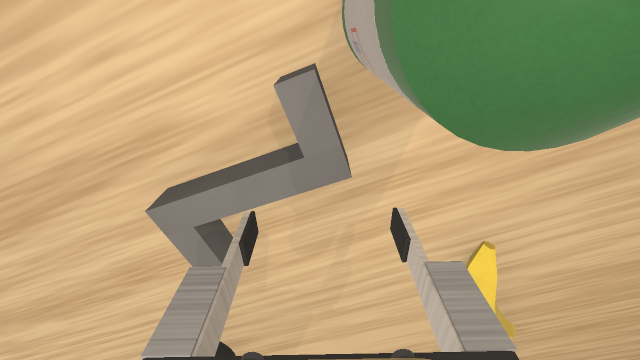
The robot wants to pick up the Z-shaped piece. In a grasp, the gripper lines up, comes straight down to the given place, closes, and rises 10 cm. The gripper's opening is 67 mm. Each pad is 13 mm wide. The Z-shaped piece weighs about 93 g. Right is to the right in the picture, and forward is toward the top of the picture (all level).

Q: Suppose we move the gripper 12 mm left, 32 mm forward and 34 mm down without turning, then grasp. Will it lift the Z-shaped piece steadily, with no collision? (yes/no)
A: yes

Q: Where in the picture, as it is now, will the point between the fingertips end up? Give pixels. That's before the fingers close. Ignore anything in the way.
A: (301, 135)
